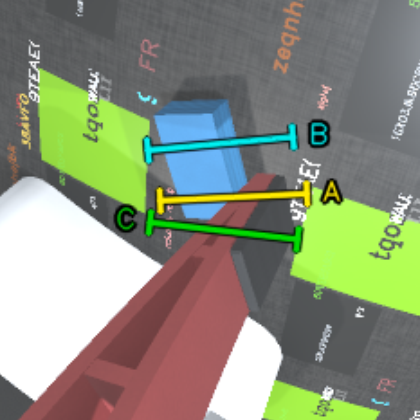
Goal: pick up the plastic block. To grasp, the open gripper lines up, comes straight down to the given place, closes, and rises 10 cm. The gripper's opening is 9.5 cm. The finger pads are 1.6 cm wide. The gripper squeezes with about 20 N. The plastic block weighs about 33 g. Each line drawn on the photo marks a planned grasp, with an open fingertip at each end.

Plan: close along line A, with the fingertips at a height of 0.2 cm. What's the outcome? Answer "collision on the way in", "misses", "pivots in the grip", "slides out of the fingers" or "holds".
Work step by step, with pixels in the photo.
Open fingertips: (160, 200) and (306, 193)
Way in: clear.
The fingers overlap it by 1.5 cm from their tips.
Width at the pads: 3.4 cm
Once gripped, the pads press on it head-on.
Weight: about 33 g
Center of mass: (204, 161), 2.7 cm horizontally from the middle of where it's gripped
The pads can hold that.
Answer: holds
